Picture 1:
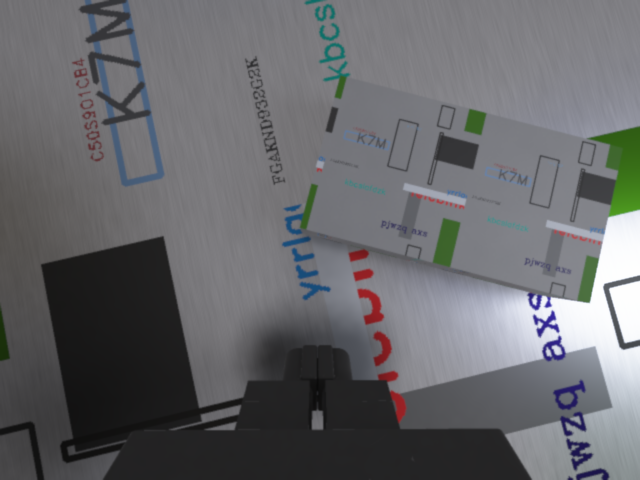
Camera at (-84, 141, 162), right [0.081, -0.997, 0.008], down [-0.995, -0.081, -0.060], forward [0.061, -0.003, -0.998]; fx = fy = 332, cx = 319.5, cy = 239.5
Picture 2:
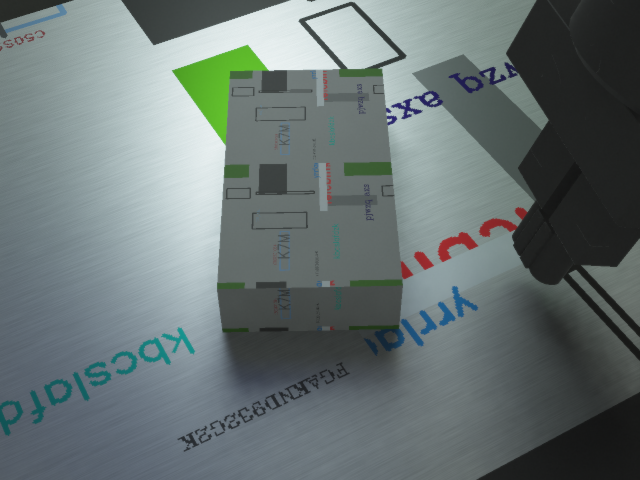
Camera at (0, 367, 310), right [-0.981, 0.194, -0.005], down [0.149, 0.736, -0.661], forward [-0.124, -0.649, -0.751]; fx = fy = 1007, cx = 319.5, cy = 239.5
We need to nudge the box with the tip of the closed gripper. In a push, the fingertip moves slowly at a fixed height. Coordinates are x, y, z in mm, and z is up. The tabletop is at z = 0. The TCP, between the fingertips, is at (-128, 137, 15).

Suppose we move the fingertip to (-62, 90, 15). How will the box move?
It slides along with almost no turn.
